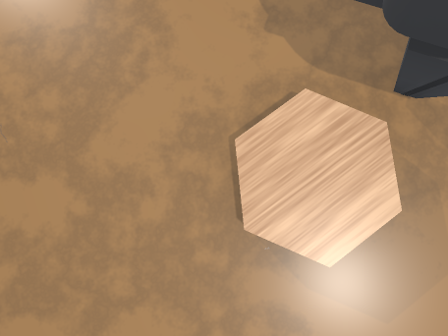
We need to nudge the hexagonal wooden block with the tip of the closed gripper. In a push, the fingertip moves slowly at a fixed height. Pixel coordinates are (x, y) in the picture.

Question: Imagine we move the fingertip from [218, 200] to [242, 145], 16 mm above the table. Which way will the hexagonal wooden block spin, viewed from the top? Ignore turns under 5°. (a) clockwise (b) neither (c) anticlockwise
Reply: a
